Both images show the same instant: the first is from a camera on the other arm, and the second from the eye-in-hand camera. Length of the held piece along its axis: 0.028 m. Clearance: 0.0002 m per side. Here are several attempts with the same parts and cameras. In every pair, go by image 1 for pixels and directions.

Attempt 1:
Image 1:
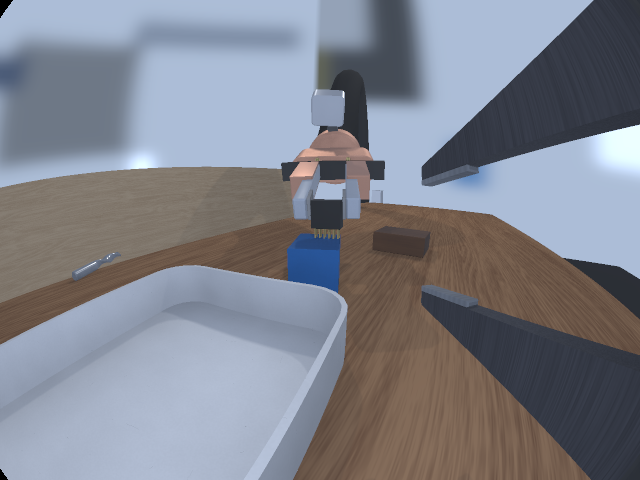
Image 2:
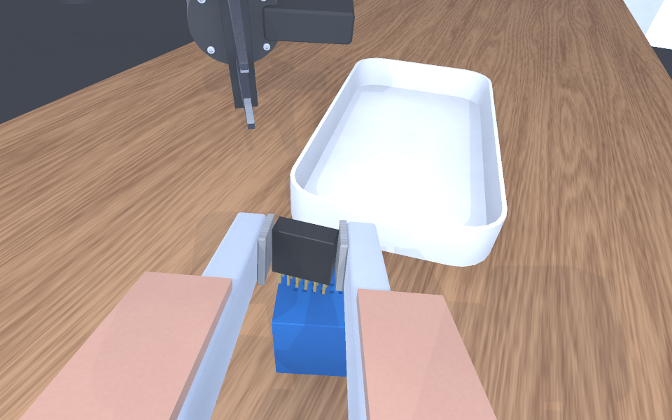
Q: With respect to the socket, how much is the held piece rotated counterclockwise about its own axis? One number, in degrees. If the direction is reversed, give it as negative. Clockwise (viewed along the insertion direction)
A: -12
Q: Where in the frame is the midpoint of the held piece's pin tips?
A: (327, 237)
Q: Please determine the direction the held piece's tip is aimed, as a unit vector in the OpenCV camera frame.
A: [0.02, 0.96, 0.28]
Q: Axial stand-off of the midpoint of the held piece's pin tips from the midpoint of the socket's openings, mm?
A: 1 mm

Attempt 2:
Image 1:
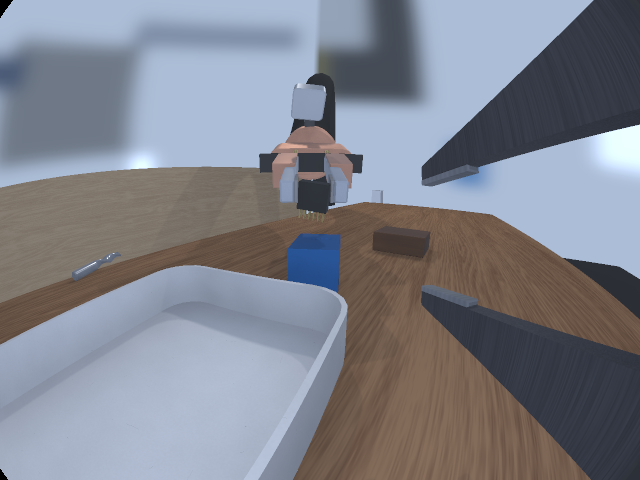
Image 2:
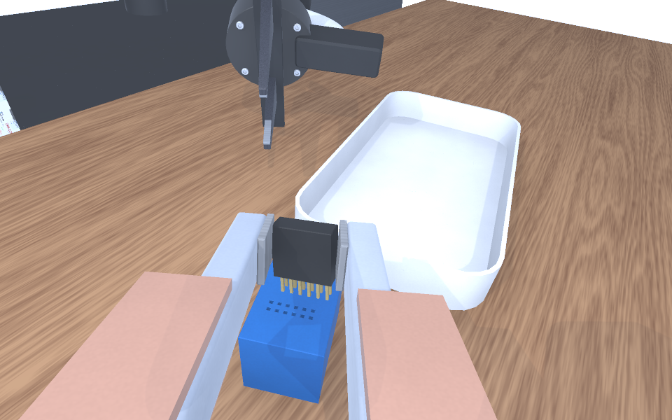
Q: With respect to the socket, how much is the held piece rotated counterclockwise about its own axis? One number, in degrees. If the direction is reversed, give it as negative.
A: -7
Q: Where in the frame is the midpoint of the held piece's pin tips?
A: (311, 218)
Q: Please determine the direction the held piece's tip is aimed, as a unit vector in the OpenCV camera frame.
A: [-0.12, 0.88, 0.45]
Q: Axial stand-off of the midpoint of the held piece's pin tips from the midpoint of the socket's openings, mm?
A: 15 mm
